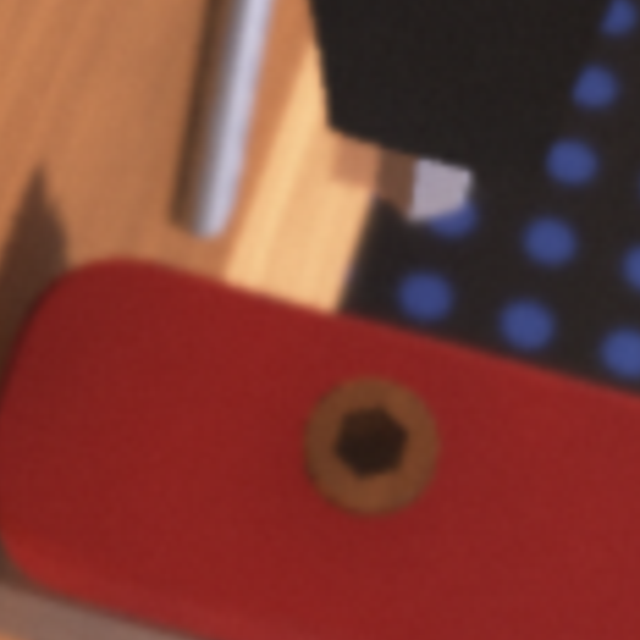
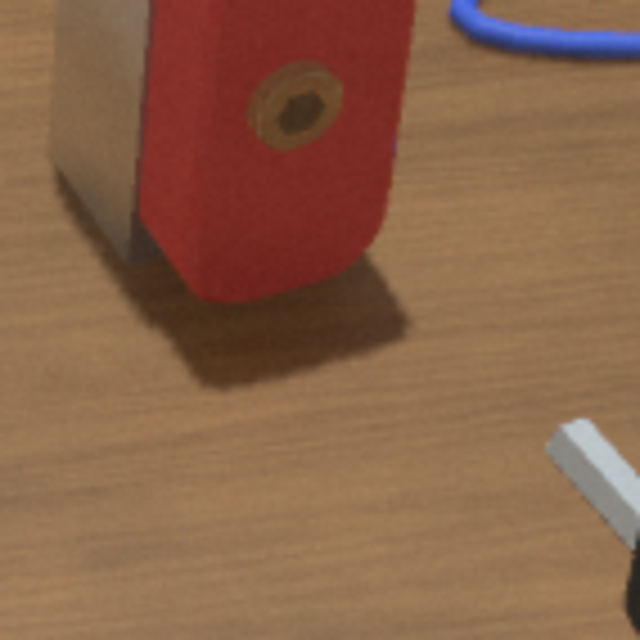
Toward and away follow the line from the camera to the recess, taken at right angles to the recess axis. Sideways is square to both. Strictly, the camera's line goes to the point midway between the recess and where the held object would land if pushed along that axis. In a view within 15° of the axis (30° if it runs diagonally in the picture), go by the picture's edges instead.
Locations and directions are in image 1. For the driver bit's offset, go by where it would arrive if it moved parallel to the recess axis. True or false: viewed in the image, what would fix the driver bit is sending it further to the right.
False
